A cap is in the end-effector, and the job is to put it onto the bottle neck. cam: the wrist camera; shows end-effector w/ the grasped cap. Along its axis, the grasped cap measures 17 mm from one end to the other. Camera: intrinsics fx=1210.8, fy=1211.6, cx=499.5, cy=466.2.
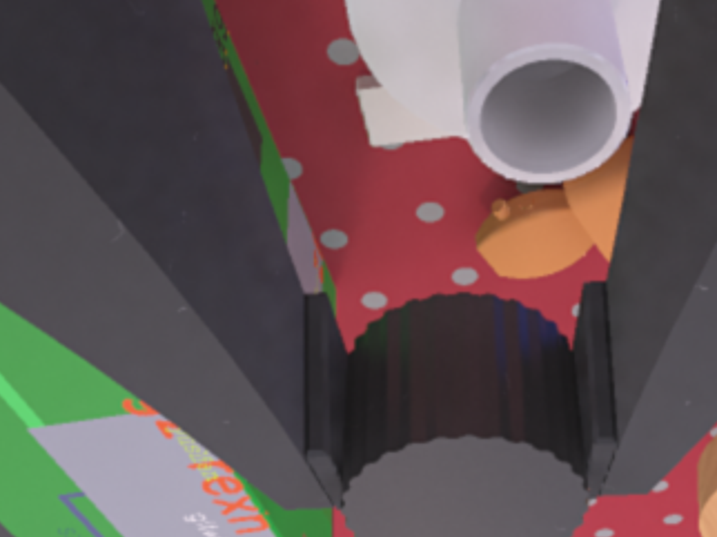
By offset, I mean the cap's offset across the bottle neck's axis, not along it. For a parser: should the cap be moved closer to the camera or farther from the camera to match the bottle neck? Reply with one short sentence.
It should be moved closer to the camera.

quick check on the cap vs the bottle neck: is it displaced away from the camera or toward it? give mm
away from the camera, 8 mm

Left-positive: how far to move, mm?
-12 mm
